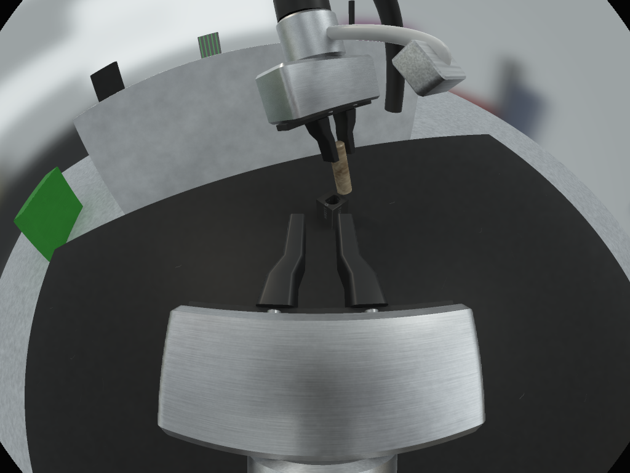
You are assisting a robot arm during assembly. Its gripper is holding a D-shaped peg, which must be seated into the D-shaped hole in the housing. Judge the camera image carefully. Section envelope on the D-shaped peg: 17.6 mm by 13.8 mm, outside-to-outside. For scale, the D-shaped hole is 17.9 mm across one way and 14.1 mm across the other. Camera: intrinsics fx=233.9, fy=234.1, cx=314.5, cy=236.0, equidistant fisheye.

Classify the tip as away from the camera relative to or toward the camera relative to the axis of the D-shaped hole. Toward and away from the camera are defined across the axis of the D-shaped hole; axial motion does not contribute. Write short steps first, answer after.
Tip at (344, 190), D-shaped hole at (332, 199)
Gap along the axis ≈ 5.3 mm
Pushed straight in, it lands at (344, 194)
Its miss has a component of 5.6 px away from the camera
Scale that way ≈ 0.54 px/mm
Offset = 5.6 / 0.54 = 10.4 mm
Final answer: Away

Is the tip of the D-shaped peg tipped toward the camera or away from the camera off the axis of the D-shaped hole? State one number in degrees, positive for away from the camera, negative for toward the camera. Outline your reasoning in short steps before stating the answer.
If it were straight, the D-shaped peg would be seen about 52° from end-on
It's seen about 55° from end-on
Its top leans 55 - 52 = 3° away from the camera, so its tip points toward the camera
Final answer: -3

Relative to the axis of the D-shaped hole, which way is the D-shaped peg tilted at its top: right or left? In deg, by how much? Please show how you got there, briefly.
Tip at (344, 190)
50 mm back along its center line: (337, 153)
If it were straight, that would be at (346, 154)
The difference has a component of 8.8 px left
At about 0.95 px/mm, that's 8.8 / 0.95 = 9.3 mm
Its top leans asin(9.3 / 50) = 11° that way, so its tip points right
Final answer: Left, 11°
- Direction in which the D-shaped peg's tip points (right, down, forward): [0.22, 0.68, 0.70]
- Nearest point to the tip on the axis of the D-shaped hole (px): (332, 195)
